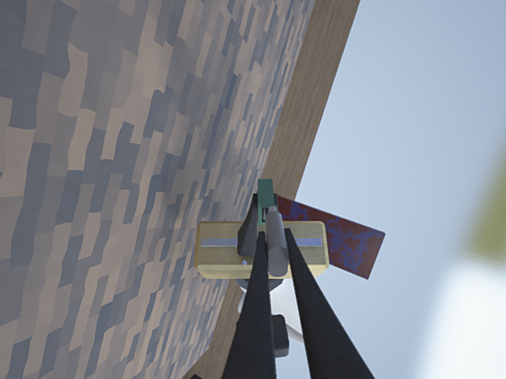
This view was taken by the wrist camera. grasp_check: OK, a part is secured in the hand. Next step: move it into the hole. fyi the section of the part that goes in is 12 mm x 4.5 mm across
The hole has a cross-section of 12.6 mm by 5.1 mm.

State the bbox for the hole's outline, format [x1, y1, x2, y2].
[261, 207, 270, 222]
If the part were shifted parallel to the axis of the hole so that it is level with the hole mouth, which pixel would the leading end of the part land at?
(271, 212)
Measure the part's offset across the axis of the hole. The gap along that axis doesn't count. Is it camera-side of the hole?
Yes.
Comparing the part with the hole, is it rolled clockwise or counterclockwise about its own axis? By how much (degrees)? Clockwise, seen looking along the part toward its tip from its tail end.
1° counterclockwise
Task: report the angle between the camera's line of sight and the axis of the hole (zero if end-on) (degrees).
42
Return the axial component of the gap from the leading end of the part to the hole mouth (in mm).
1.6
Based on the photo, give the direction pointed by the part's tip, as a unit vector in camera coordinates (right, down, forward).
[0.00, -0.39, 0.92]
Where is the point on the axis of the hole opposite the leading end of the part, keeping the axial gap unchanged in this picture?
(266, 216)
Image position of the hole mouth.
(266, 215)
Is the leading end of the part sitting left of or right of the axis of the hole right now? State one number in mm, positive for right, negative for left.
3.8
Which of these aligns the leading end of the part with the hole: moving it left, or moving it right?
Left
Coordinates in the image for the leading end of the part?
(272, 214)
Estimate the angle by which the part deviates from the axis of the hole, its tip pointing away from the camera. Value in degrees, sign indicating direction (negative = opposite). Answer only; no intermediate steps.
15
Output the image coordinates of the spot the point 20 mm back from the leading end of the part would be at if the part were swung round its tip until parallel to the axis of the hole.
(273, 238)
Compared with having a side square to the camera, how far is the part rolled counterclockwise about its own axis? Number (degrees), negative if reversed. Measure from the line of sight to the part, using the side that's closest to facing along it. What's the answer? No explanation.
-7
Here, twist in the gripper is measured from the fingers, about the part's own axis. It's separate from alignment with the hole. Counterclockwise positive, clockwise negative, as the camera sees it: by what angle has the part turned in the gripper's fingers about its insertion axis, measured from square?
-7°
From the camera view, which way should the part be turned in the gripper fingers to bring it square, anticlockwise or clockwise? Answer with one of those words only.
anticlockwise
